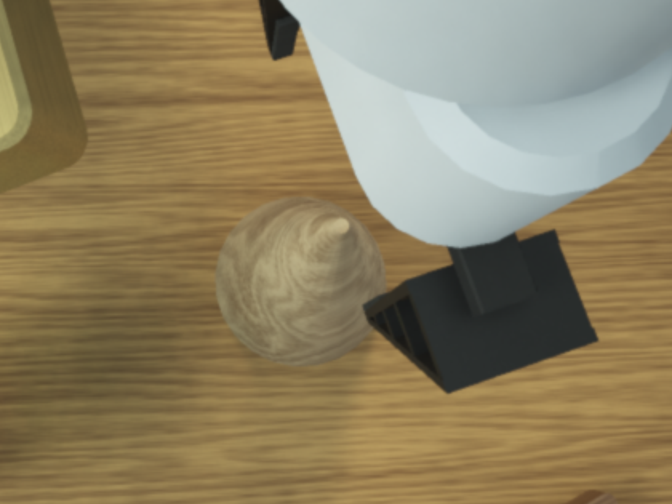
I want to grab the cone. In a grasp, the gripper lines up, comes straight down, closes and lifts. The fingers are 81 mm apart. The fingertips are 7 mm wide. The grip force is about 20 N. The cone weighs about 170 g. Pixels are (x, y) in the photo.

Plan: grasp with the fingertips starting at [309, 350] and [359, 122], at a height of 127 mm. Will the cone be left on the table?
No
